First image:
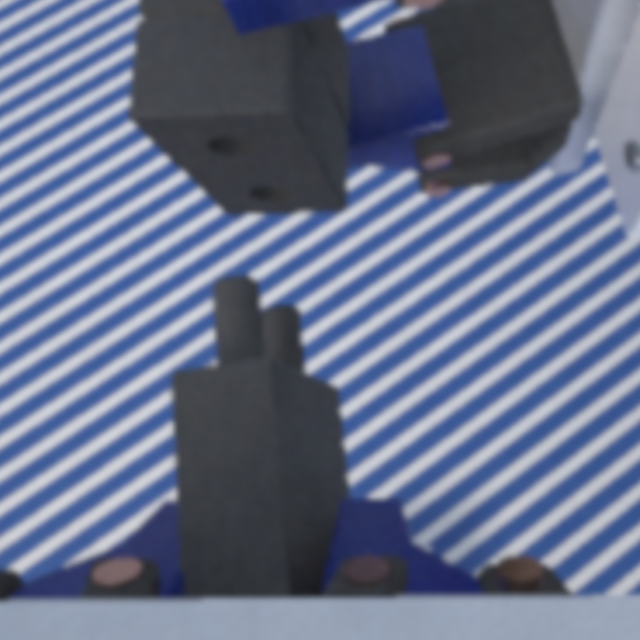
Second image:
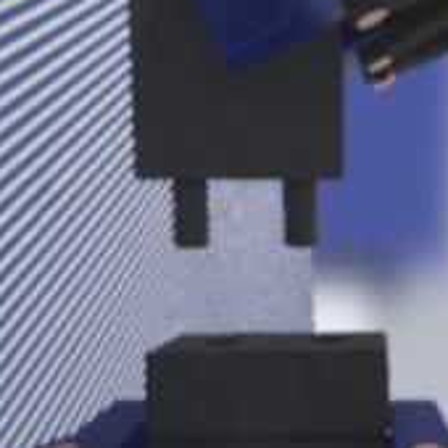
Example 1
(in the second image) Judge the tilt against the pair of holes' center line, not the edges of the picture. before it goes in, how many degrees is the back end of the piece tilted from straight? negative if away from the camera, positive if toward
+7.3°
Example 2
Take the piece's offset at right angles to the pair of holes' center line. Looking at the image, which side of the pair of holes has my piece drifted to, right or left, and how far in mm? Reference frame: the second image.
Left, 5 mm
